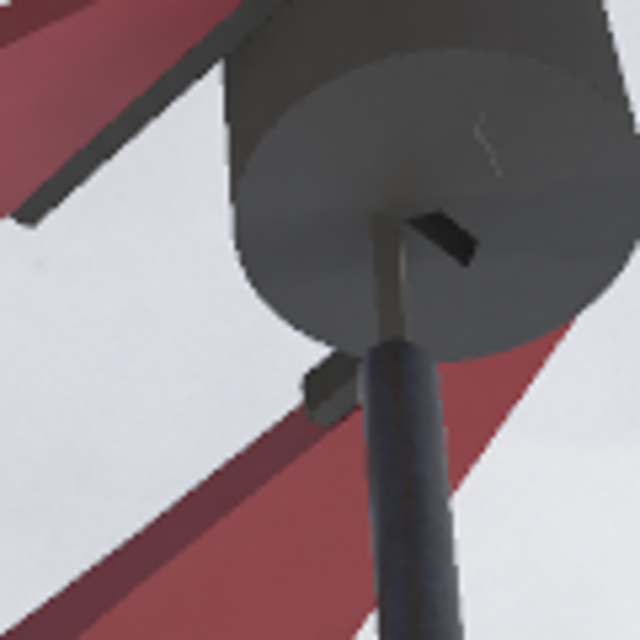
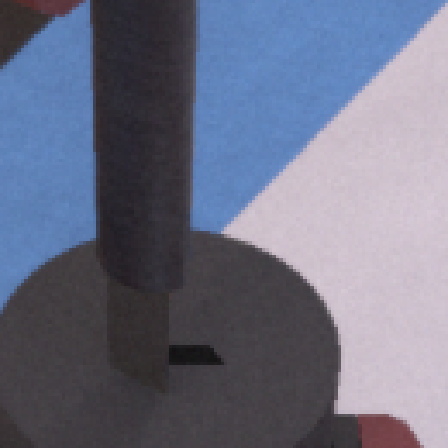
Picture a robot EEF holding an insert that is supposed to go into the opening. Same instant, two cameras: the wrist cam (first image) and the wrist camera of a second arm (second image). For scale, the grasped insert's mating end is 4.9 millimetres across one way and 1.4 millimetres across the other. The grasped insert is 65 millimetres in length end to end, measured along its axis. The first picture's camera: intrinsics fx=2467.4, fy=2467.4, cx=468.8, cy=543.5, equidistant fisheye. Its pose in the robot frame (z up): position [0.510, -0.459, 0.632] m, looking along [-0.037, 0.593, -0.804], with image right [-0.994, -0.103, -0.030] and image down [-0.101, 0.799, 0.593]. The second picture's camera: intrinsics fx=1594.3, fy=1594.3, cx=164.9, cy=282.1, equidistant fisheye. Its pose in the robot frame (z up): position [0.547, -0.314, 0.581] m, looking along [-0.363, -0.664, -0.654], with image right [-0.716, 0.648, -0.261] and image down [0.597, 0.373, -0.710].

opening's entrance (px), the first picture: [447, 235]
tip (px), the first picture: [388, 236]
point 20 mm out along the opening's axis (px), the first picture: [487, 480]
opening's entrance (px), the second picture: [185, 355]
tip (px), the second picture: [143, 374]
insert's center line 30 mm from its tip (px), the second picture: [143, 38]
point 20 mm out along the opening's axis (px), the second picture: [187, 137]
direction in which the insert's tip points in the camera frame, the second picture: [-0.01, 0.67, 0.75]
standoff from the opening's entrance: 0.5 mm
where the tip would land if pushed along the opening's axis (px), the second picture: [143, 379]
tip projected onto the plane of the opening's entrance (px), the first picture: [387, 230]
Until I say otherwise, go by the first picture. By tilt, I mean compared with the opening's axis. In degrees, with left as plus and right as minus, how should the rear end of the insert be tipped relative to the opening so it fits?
-2°
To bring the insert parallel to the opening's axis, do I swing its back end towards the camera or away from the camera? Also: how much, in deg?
towards, 2°
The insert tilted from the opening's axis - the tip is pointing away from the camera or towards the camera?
towards
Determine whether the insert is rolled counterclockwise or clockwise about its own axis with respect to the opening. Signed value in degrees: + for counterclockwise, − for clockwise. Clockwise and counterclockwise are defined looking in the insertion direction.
-33
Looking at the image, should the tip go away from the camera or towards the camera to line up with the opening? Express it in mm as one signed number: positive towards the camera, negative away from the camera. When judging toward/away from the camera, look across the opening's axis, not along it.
-1.1
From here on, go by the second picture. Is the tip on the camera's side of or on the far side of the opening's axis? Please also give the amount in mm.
camera's side, 2.2 mm
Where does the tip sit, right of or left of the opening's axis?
left
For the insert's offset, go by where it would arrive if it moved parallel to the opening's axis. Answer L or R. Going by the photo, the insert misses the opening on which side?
L
